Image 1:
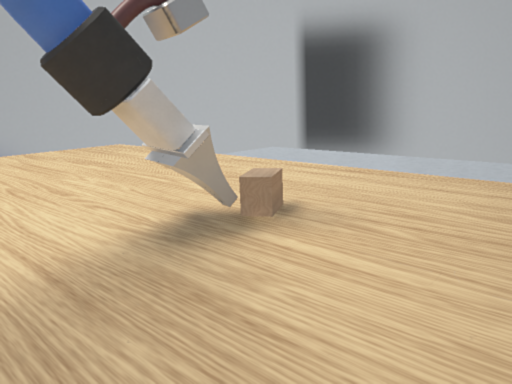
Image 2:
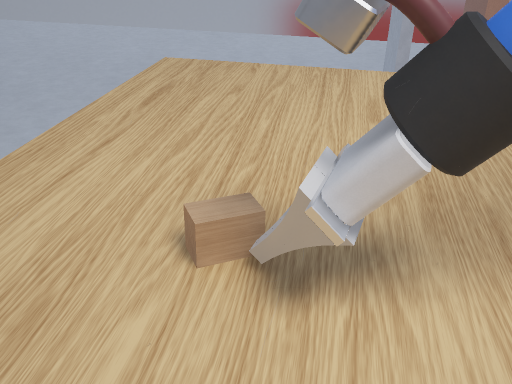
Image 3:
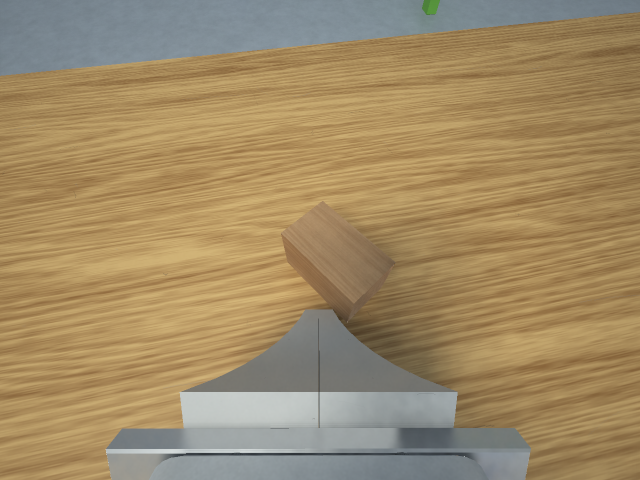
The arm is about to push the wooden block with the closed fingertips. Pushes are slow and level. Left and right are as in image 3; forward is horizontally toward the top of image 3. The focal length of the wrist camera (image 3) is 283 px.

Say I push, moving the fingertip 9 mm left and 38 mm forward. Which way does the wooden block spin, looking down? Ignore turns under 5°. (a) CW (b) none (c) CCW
a
